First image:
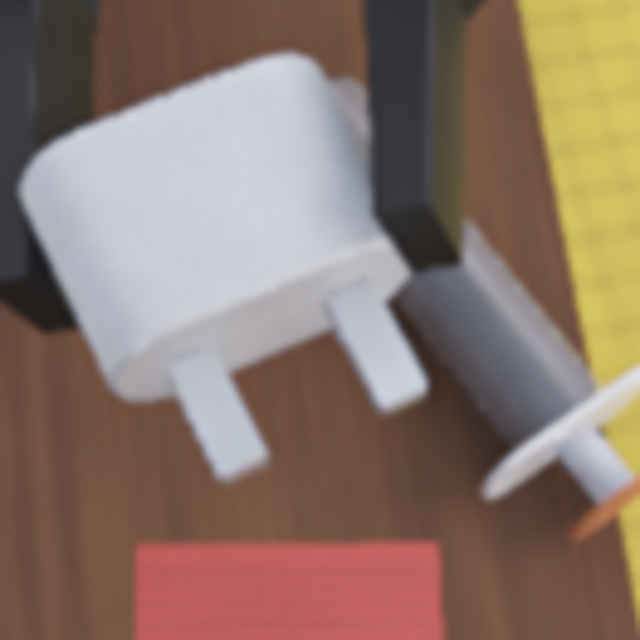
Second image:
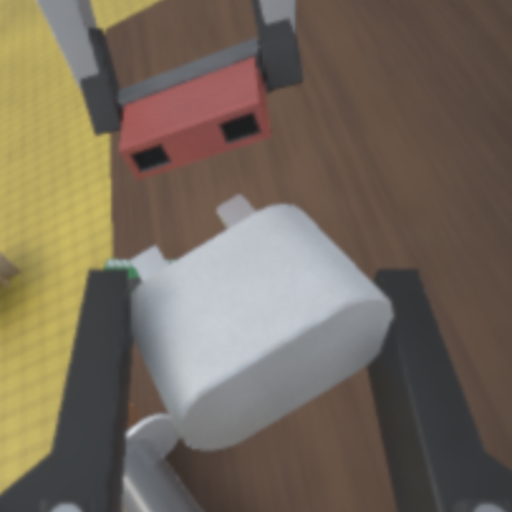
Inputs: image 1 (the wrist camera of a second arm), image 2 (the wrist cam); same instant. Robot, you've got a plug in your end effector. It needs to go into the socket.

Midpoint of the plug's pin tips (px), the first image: (325, 437)
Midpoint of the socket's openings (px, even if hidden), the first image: (287, 555)
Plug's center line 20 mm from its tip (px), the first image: (257, 303)
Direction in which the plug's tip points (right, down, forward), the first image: [0.44, 0.88, -0.19]
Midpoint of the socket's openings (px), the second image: (194, 144)
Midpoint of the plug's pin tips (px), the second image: (188, 231)
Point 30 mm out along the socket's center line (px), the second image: (194, 239)
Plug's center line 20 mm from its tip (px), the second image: (225, 286)
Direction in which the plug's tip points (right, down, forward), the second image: [-0.38, -0.64, 0.66]
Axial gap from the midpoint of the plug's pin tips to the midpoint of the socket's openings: 17.5 mm
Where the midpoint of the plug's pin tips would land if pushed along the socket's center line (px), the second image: (188, 179)
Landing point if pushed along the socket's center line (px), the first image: (328, 572)

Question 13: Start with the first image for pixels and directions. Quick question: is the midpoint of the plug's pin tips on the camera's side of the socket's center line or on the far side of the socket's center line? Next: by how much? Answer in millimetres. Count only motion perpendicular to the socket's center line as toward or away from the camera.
9.4 mm to the far side

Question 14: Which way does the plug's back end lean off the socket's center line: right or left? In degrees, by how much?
24° left

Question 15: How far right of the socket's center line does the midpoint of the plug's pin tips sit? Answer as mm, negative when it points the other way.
4.8

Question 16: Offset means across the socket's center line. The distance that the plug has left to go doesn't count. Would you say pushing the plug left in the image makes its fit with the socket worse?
No

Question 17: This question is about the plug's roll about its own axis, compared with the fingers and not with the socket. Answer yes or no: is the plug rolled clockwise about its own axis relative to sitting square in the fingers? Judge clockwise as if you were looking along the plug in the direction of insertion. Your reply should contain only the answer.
No

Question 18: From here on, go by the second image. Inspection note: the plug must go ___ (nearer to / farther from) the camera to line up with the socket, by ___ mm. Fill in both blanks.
Nearer to, 10.4 mm

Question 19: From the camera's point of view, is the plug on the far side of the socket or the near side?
The far side

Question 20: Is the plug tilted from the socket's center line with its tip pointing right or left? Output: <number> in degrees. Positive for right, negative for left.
-23

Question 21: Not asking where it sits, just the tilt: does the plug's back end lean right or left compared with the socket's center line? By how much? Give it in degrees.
23° right
